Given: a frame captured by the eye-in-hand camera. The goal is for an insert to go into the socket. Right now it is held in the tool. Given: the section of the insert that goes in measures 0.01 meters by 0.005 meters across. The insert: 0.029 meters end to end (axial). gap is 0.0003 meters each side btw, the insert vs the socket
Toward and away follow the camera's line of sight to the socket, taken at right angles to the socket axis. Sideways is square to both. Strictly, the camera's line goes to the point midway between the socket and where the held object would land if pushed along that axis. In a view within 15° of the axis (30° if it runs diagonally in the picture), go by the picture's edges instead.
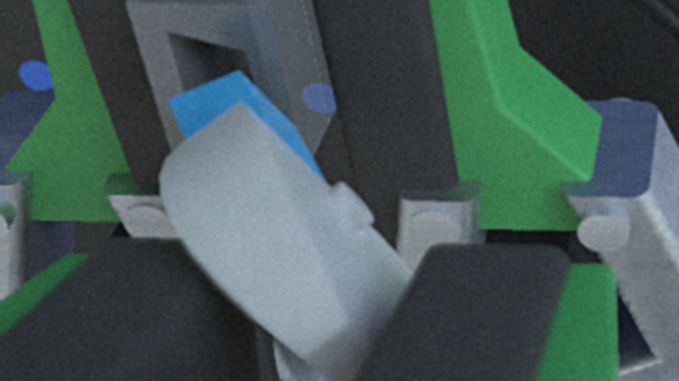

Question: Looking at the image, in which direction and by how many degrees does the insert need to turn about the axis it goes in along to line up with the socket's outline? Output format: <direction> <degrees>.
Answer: clockwise 24.2
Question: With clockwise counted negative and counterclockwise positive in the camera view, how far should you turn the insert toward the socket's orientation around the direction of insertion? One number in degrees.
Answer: -24.2°
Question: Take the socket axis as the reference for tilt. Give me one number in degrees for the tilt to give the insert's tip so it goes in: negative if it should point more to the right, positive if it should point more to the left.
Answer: -27.9°
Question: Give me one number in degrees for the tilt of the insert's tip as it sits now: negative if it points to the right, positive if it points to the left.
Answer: +27.9°
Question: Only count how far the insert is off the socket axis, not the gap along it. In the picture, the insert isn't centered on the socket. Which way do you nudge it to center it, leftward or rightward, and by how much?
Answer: Leftward, 2.1 mm
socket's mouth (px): [219, 91]
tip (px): [238, 116]
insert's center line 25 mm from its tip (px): [345, 330]
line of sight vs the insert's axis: 36.1°
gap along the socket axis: 2.3 mm
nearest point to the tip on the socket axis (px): [208, 108]
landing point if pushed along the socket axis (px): [249, 98]
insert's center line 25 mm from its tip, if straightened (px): [95, 365]
